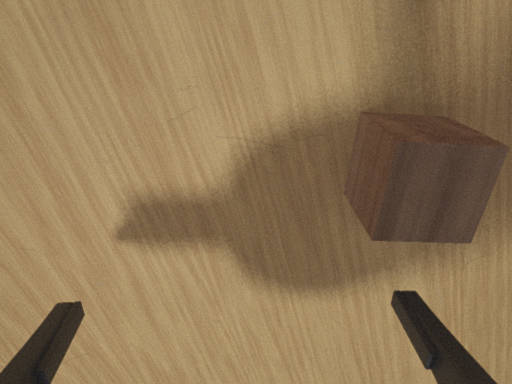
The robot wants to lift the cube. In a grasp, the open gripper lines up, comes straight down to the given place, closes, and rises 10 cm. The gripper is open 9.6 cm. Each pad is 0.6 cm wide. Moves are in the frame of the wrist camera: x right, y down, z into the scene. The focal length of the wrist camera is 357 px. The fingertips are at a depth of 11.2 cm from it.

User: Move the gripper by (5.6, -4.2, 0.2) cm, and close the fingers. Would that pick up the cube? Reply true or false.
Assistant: true
